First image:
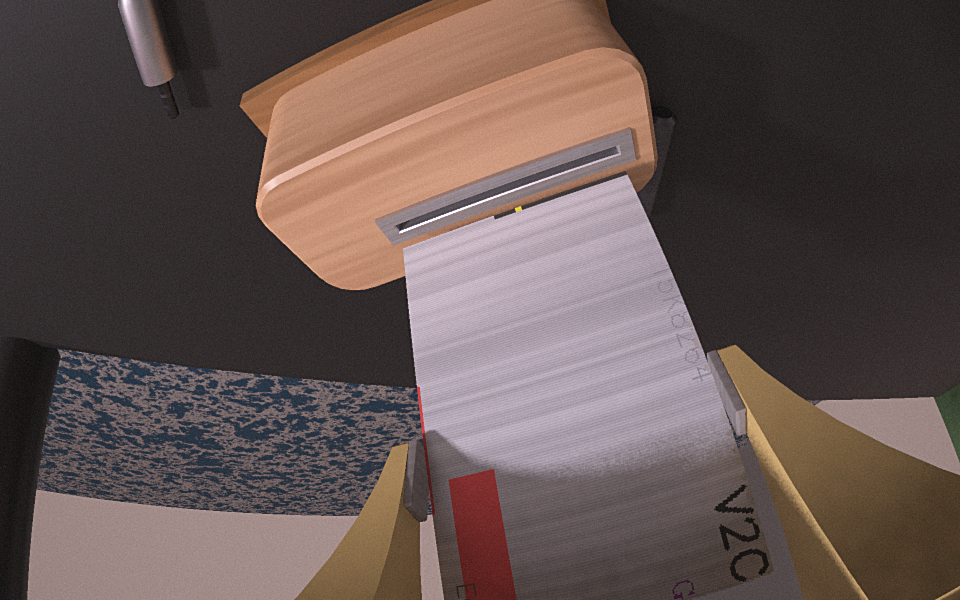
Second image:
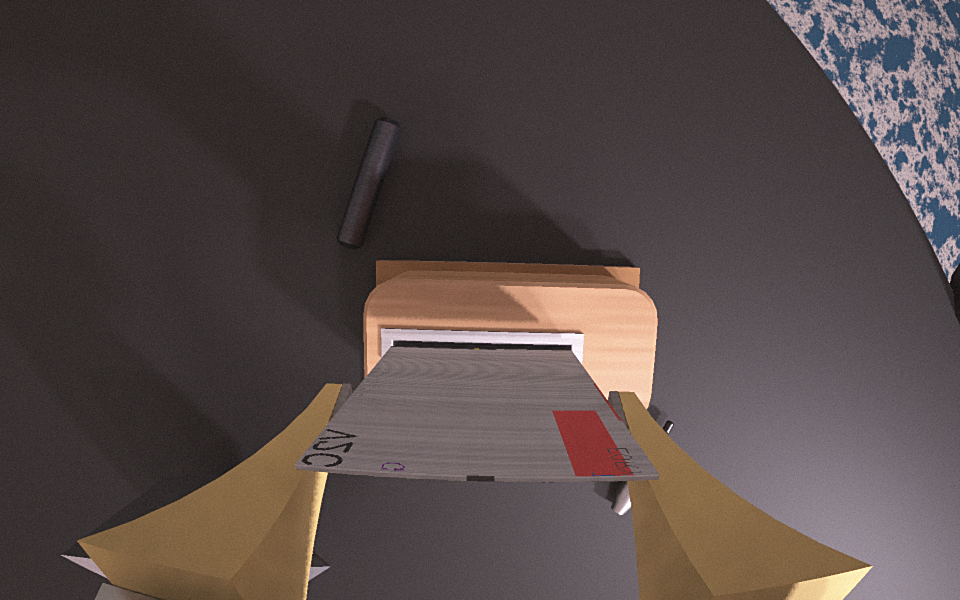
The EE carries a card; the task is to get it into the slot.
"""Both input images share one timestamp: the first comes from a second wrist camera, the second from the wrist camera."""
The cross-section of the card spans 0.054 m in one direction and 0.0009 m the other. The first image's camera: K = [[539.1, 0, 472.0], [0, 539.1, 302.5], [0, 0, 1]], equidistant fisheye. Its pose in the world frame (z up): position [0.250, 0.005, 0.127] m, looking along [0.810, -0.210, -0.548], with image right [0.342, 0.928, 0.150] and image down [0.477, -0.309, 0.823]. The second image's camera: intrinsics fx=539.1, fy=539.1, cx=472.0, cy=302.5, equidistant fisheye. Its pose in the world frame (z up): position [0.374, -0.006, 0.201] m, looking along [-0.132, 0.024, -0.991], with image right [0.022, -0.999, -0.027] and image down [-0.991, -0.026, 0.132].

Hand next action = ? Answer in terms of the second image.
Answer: It's lined up and straight, so slide it straight in.
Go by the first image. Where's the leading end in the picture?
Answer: (512, 209)
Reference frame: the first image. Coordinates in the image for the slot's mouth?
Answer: (505, 189)
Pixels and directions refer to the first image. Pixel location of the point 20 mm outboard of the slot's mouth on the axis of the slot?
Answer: (523, 255)
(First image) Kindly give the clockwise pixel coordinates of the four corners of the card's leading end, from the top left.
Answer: (408, 246), (619, 172), (620, 174), (409, 248)
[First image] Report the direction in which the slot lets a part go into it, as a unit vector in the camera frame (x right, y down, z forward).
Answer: [-0.15, -0.82, 0.55]
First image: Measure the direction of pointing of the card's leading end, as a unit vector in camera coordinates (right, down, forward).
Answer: [-0.15, -0.83, 0.55]
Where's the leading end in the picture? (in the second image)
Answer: (481, 350)
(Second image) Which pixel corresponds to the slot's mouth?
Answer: (482, 347)
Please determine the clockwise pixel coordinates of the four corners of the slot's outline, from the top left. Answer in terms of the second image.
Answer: (392, 340), (571, 345), (571, 353), (392, 348)
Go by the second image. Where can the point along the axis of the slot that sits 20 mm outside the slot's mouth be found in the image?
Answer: (481, 362)
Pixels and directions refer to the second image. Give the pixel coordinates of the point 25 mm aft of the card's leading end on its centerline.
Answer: (480, 371)
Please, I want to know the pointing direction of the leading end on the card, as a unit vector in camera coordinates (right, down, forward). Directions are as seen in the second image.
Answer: [0.02, -0.13, 0.99]
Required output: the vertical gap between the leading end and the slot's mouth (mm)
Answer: 6.4
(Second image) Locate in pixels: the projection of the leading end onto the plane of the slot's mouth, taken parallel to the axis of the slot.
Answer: (481, 345)
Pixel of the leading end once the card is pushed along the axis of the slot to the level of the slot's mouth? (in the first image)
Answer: (506, 190)
